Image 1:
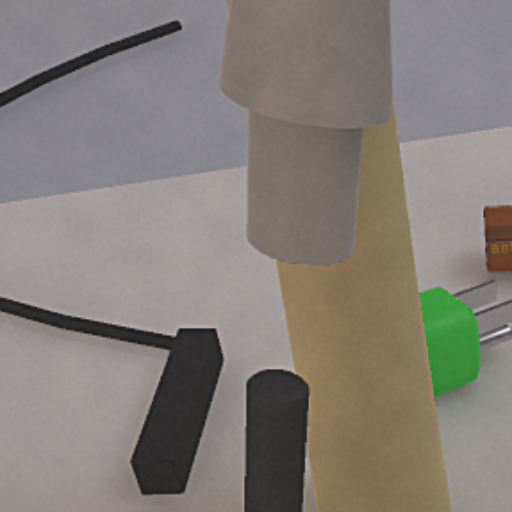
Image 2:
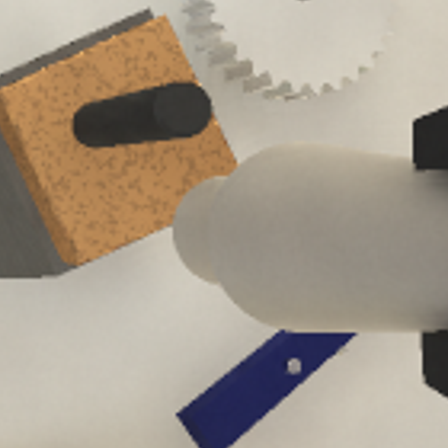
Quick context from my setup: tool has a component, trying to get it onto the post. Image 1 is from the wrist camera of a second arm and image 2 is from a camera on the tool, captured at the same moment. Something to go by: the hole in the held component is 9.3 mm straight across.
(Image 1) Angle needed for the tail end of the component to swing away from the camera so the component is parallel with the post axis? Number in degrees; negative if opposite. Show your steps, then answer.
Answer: Leading end at (300, 243)
30 mm back along its center line: (310, 32)
If it were straight, that would be at (310, 32)
The difference has a component of 0.0 px towards the camera
At about 2.04 px/mm, that's 0.0 / 2.04 = 0.0 mm
Its tail end leans asin(0.0 / 30) = 0° that way
Final answer: 0

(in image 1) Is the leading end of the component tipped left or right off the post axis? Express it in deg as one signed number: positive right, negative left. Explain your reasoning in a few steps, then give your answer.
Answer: Leading end at (300, 243)
30 mm back along its center line: (310, 32)
If it were straight, that would be at (310, 32)
The difference has a component of 0.0 px right
At about 7.63 px/mm, that's 0.0 / 7.63 = 0.0 mm
Its tail end leans asin(0.0 / 30) = 0° that way
Final answer: 0

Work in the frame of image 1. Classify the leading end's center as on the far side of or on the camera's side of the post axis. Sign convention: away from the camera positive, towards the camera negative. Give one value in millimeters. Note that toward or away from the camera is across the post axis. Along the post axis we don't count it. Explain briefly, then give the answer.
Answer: Image 1: leading end at (300, 243), post at (278, 381)
Image 2: leading end at (227, 230), post at (185, 109)
Let g be the gap along the axis, d the offset away from image 1's camera, and s the offset to the right in image 1
s ≈ 2.4 mm
In image 1 it looks 21.1 mm out along the axis: 0.87 g + 0.5 d = 21.1
In image 2 it looks 18.3 mm across the axis (down is positive): 1.0 d - 0.02 s = 18.3
Solving: g = 13.7 mm, d = 18.3 mm
Final answer: 18.3
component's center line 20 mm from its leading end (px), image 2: (297, 236)
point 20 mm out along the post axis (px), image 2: (242, 98)
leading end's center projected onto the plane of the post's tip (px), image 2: (189, 227)
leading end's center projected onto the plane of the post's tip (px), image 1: (296, 325)

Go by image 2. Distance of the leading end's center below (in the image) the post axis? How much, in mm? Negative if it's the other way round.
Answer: 18.5

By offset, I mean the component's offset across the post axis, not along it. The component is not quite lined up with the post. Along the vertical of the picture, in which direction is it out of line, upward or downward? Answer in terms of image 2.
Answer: Downward
